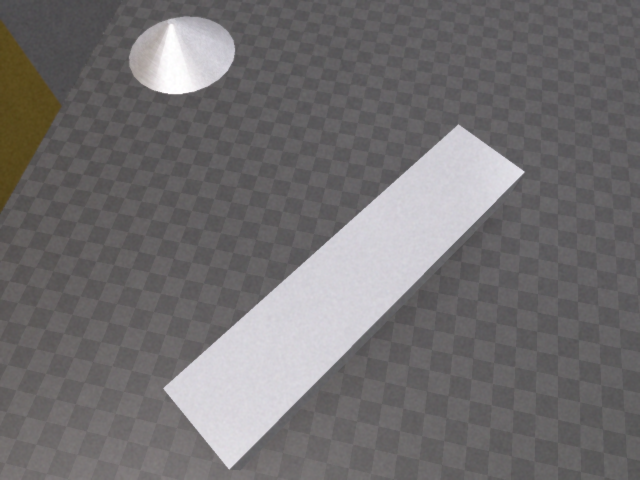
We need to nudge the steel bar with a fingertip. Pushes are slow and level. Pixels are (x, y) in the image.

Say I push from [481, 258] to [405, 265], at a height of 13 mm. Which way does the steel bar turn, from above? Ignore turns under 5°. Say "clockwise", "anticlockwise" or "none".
anticlockwise
